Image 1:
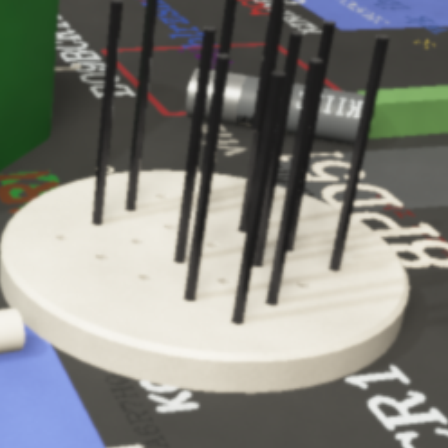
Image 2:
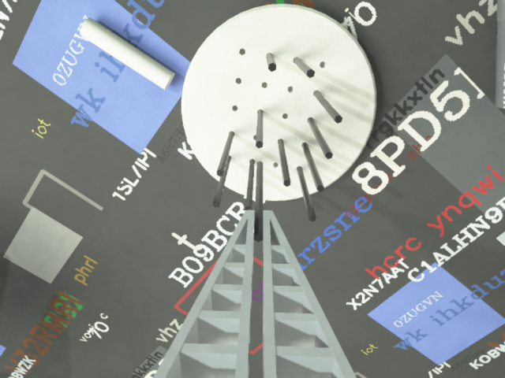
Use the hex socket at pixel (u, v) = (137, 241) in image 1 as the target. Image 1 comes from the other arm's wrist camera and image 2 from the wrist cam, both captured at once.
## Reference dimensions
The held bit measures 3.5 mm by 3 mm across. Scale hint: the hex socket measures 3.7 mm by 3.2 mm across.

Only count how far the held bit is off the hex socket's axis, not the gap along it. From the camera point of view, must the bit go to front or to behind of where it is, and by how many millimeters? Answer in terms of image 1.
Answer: To behind, 16.0 mm
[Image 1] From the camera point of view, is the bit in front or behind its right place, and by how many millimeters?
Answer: In front, 16.0 mm
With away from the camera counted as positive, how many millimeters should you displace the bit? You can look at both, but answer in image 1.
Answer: 16.0 mm
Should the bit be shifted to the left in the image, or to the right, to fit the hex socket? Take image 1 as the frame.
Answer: It should be shifted to the left.
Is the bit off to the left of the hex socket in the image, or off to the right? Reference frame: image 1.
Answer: It's off to the right.
